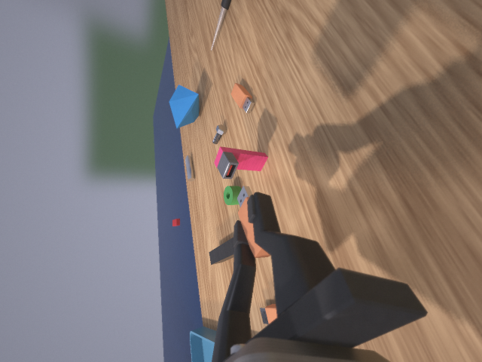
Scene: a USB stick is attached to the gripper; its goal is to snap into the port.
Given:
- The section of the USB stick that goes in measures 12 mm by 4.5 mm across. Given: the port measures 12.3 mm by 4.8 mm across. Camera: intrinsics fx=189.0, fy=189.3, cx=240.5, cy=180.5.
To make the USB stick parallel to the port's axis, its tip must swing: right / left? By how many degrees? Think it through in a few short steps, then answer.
Tip at x=242, y=192
10 mm back along its center line: x=247, y=203
If it were straight, that would be at x=249, y=203
The difference has a component of 1.4 px left
At about 1.56 px/mm, that's 1.4 / 1.56 = 0.9 mm
Its rear end leans asin(0.9 / 10) = 5° that way, so its tip points right
=> Left, 5°
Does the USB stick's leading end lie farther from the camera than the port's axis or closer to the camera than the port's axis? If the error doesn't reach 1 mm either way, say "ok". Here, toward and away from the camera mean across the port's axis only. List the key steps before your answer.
Tip at x=242, y=192, port at x=230, y=171
Gap along the axis ≈ 27.5 mm
Pushed straight in, it lands at x=228, y=167
Its miss has a component of 3.8 px closer to the camera
Scale that way ≈ 0.92 px/mm
Offset = 3.8 / 0.92 = 4.1 mm
=> Closer
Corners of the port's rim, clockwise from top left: x=230, y=164, x=236, y=165, x=230, y=177, x=225, y=177
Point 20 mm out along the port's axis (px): x=240, y=188
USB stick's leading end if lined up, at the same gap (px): x=244, y=195
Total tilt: 7°
